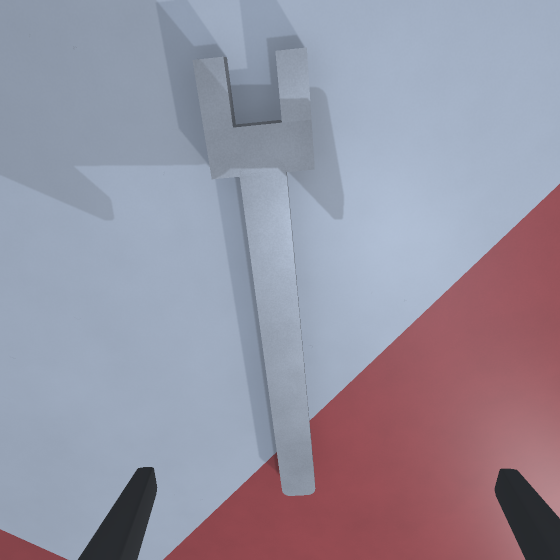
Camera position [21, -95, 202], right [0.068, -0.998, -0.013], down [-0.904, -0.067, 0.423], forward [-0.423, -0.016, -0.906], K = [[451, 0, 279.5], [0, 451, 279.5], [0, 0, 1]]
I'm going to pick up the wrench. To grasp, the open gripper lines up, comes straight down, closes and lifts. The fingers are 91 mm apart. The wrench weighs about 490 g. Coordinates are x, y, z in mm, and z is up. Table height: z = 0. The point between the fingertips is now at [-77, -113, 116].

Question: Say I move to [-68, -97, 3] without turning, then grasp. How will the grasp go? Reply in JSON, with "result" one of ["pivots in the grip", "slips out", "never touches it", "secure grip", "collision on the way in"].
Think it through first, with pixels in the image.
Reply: Open fingertips: [182, 272] and [371, 271]
Their height above the table: 3 mm
Way in: clear.
The fingers overlap it by 8 mm from their tips.
Width at the pads: 19 mm
Once gripped, the pads press on it about 5° from head-on.
Weight: about 490 g
Center of mass: [277, 299], 14 mm horizontally from the middle of where it's gripped
The pads can hold that.
Answer: {"result": "secure grip"}

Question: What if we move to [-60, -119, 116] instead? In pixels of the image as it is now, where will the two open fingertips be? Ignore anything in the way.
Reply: [176, 431] and [539, 432]

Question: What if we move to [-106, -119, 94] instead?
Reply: [196, 487] and [466, 488]
